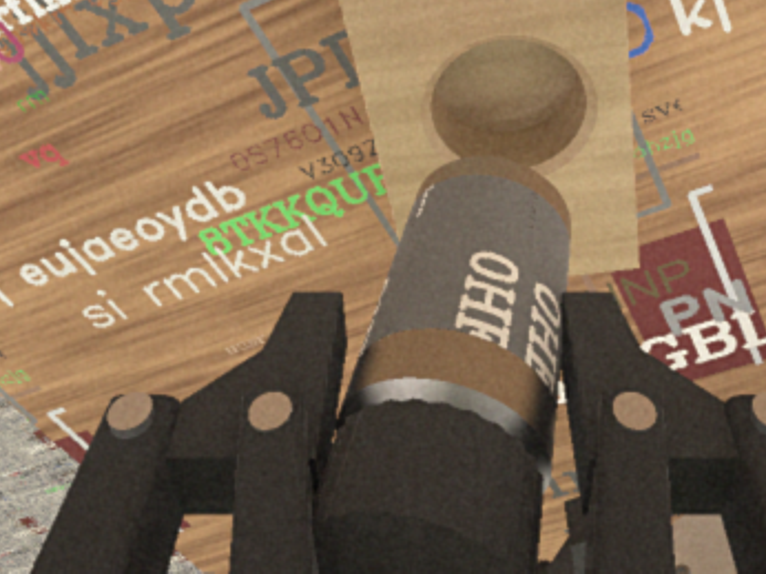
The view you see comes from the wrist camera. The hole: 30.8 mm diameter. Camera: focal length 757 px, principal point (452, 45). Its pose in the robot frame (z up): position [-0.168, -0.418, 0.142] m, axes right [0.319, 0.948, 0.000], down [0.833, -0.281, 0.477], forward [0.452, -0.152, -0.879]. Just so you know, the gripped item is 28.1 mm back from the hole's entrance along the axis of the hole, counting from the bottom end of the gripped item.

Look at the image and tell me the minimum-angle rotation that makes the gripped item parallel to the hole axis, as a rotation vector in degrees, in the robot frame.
[-11, 3, 0]

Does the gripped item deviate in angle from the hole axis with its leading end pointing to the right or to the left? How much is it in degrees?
Right, 11.0°

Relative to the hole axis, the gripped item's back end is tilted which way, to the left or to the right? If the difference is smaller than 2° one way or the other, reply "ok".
Left

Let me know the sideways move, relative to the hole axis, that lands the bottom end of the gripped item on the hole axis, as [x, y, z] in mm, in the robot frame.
[0.8, 4.4, 0.0]
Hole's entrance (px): (509, 113)
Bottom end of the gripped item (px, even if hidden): (493, 212)
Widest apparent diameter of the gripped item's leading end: 132 px
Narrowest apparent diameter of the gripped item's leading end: 100 px
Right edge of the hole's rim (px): (588, 106)
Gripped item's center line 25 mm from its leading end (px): (466, 335)
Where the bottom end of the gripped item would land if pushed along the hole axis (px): (486, 116)
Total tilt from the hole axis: 11.0°
